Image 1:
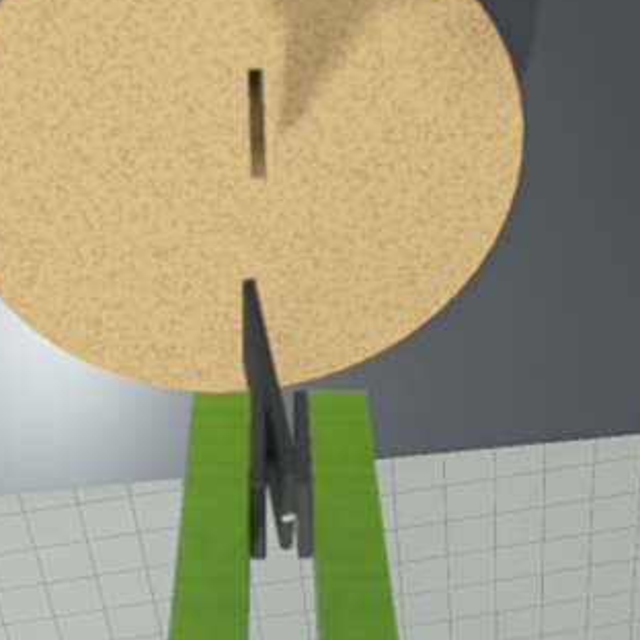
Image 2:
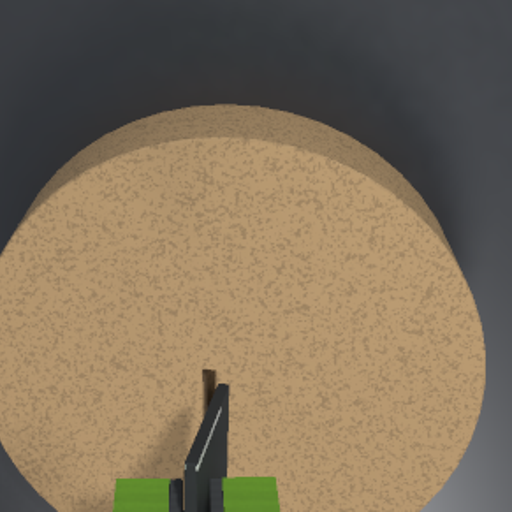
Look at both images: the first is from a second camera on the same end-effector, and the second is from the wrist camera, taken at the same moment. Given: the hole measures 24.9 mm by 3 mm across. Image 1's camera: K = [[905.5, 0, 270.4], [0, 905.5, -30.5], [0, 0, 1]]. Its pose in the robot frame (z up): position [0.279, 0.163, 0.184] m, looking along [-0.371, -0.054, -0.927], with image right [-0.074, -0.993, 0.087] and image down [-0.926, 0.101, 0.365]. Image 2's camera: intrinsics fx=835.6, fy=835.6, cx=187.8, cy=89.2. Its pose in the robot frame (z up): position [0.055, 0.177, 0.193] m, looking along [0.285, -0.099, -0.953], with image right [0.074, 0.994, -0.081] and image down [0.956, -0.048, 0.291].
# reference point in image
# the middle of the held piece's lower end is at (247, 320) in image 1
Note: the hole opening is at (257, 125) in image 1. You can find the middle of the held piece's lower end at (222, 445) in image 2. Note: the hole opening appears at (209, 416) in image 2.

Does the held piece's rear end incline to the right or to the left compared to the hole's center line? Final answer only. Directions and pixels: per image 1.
right
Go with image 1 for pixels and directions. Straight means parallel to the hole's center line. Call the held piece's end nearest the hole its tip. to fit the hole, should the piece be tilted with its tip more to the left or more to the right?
right
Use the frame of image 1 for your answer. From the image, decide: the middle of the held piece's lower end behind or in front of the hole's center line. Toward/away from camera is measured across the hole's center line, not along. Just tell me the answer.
behind
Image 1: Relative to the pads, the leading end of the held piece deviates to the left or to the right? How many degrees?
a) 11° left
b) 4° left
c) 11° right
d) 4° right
a
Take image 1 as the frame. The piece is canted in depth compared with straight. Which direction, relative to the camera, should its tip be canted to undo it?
Away from the camera
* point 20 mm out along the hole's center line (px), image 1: (265, 183)
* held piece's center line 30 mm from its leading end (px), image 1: (286, 500)
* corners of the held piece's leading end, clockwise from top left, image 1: (242, 278), (254, 276), (253, 357), (241, 360)
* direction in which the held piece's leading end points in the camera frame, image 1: [-0.21, -0.58, 0.79]
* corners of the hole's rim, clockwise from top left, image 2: (202, 370), (215, 370), (216, 460), (204, 460)
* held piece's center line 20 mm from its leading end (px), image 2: (203, 499)
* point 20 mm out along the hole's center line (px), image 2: (204, 478)
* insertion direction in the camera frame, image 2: [0.08, -0.29, 0.95]
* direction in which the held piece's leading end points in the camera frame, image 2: [0.20, -0.04, 0.98]
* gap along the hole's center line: 32.3 mm
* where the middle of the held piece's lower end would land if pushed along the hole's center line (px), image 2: (228, 346)
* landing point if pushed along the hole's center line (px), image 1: (237, 206)
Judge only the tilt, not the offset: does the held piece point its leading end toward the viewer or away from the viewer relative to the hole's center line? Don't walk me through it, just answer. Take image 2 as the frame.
away
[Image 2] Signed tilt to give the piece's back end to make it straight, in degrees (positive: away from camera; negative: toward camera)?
+14°
